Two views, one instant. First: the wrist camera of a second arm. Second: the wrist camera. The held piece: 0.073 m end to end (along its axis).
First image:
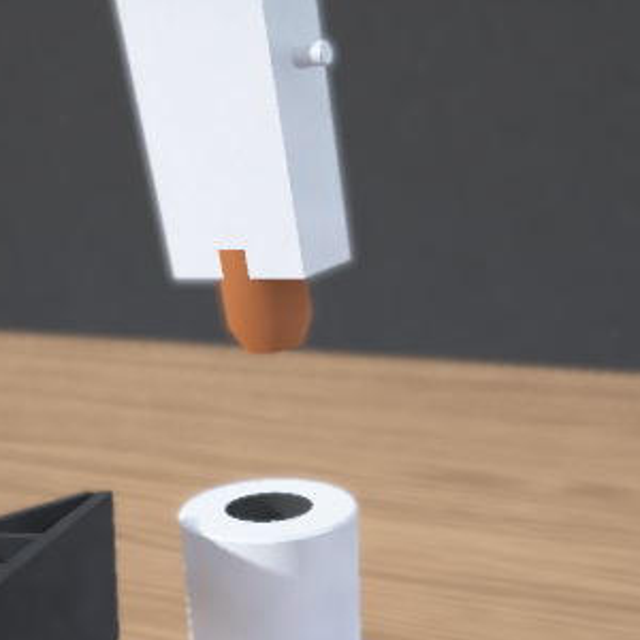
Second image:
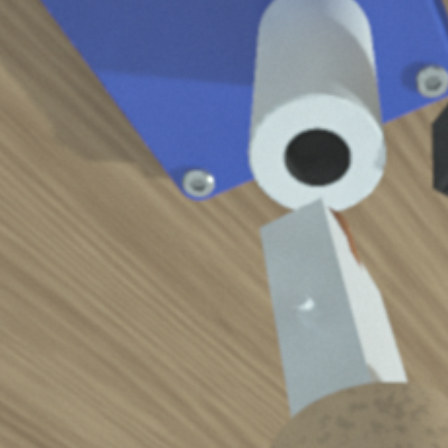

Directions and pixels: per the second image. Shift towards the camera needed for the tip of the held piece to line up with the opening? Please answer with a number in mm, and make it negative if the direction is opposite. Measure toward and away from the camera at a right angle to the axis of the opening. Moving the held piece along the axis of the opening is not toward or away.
-2
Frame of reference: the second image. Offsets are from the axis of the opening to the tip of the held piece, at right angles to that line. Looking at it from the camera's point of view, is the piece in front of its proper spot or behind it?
front
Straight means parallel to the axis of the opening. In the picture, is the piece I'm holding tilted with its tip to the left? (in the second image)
Yes
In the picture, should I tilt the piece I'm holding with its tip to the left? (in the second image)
No
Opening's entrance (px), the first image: (268, 506)
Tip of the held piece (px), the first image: (274, 346)
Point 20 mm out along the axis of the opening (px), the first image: (259, 341)
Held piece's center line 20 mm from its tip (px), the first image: (242, 159)
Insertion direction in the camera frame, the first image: [0.01, 0.94, 0.33]
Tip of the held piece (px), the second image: (312, 222)
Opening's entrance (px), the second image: (317, 158)
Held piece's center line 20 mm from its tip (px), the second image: (336, 319)
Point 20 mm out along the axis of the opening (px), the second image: (319, 236)
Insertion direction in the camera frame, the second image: [-0.06, -0.69, 0.72]
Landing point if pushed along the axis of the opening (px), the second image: (311, 146)
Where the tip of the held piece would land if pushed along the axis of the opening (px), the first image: (283, 510)
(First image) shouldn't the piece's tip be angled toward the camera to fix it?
yes
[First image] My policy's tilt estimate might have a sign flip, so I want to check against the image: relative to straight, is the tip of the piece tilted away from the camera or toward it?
The tip is tilted away from the camera.
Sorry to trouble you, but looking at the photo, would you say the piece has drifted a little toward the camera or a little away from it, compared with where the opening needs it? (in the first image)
toward
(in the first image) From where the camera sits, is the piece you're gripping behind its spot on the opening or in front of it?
In front
